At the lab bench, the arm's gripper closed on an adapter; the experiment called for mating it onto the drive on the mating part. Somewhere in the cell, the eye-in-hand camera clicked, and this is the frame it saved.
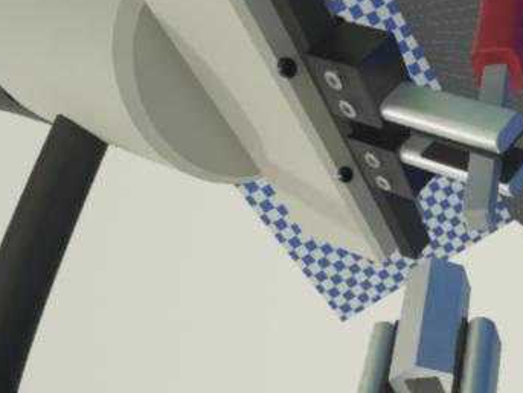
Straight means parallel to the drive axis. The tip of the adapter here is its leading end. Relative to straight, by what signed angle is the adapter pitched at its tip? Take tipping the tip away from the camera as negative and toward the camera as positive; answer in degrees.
-6°
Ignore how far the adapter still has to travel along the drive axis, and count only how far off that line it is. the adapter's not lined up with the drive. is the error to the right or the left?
to the left
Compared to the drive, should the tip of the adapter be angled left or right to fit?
Right.
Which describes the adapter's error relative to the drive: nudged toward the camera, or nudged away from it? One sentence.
It's nudged away from the camera.
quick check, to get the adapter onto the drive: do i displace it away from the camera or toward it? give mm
toward the camera, 7 mm
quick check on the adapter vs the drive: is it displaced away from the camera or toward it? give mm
away from the camera, 7 mm
